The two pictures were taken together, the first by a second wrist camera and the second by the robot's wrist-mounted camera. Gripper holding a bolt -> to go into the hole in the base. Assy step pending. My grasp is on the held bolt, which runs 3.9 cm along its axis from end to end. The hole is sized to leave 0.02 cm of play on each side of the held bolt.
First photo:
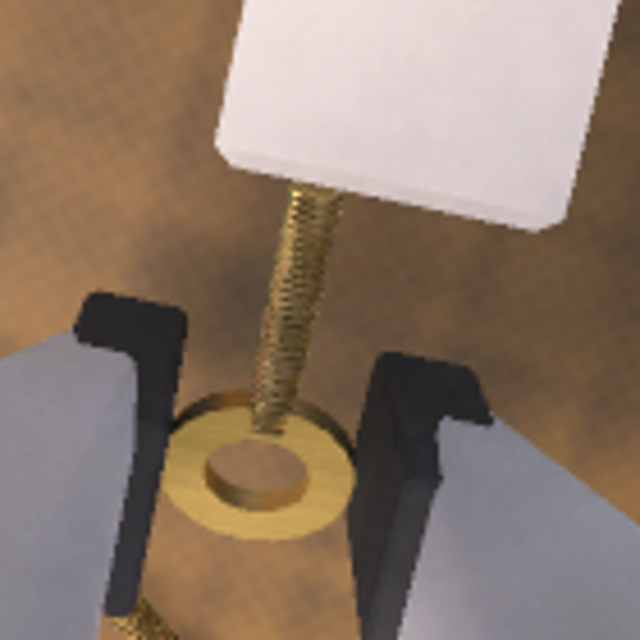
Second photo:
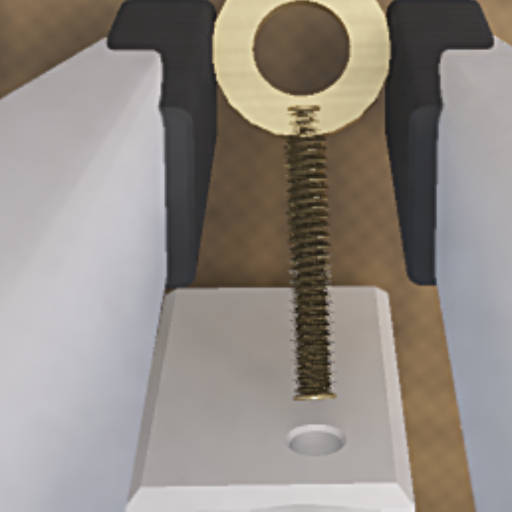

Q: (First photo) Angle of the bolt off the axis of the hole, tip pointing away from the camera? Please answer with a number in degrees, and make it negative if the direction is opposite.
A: -27
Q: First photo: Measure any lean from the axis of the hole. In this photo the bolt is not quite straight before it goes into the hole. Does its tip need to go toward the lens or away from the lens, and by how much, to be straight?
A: Away from the lens, 27°
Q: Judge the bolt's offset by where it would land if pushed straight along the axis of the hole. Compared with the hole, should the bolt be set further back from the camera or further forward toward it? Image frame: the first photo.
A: Further forward
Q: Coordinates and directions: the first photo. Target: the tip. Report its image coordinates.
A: (319, 178)
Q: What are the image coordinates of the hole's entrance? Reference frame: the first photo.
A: (325, 167)
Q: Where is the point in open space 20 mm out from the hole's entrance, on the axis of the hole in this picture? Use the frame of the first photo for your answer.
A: (264, 438)
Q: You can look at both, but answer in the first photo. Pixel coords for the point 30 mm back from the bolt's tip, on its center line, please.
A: (258, 461)
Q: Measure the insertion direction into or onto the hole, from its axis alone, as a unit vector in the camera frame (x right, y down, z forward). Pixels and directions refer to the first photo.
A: [0.22, -0.94, -0.24]
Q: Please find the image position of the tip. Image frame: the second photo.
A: (314, 399)
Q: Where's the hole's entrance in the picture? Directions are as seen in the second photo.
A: (315, 439)
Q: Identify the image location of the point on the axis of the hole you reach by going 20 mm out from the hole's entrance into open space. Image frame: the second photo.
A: (316, 214)
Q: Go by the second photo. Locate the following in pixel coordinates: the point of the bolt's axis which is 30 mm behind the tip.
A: (301, 56)
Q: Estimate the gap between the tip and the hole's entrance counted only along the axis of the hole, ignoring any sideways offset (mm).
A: 1.6 mm
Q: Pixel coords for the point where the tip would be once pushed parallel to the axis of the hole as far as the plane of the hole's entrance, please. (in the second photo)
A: (314, 416)
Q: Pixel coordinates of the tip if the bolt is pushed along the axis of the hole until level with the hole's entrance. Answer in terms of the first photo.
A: (324, 156)
